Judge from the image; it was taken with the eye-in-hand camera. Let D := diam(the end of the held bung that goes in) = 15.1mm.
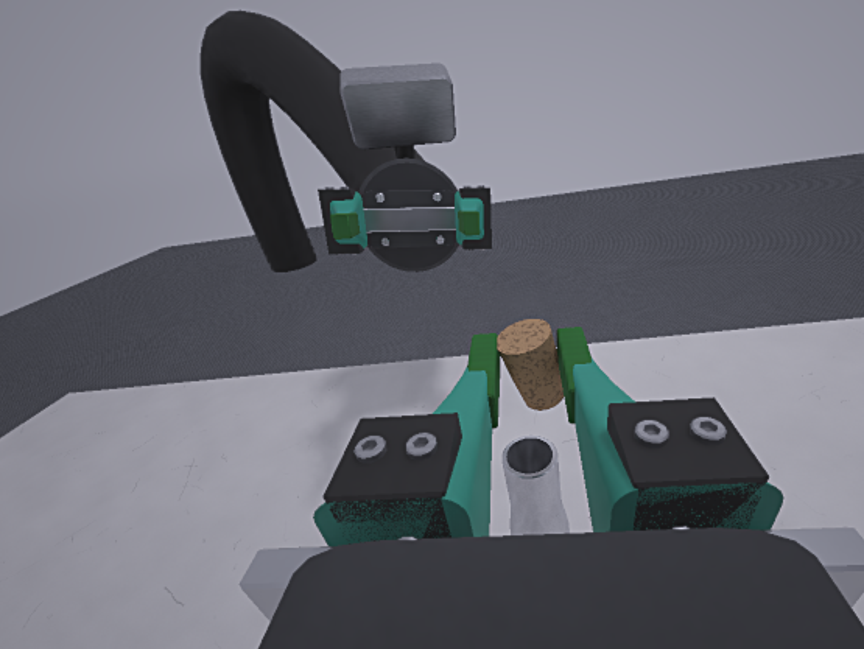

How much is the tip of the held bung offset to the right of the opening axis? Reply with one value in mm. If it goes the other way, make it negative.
7.1

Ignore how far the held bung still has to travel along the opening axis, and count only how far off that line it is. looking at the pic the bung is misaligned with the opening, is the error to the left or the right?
to the right

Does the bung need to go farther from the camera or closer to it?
Closer to the camera, by 4.0 mm.

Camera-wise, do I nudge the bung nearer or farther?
nearer

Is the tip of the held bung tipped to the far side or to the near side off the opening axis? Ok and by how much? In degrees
far side, 3°
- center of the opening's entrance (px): (529, 454)
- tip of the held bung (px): (544, 394)
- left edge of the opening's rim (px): (506, 457)
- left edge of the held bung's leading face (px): (524, 400)
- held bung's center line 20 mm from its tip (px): (526, 345)
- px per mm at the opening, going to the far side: 2.3
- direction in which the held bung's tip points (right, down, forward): [0.32, 0.76, 0.56]
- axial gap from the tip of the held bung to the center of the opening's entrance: 21.7 mm
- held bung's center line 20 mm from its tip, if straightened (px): (539, 340)
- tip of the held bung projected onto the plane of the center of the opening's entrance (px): (549, 444)
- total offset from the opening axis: 8.1 mm
